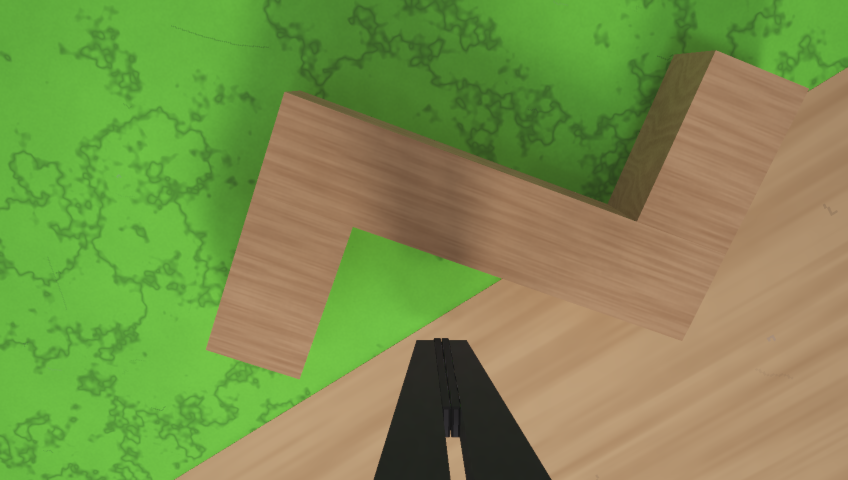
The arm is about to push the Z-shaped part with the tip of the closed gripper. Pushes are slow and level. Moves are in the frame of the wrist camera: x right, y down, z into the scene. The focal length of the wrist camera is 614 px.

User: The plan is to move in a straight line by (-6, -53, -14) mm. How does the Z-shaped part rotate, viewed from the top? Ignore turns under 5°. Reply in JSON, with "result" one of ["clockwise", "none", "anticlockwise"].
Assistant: {"result": "clockwise"}

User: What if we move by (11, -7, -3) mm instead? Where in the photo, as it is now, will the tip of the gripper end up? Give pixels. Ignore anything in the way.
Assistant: (485, 323)

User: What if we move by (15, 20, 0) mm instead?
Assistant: (499, 425)

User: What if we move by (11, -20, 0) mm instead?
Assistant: (484, 273)

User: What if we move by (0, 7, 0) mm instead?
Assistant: (440, 376)
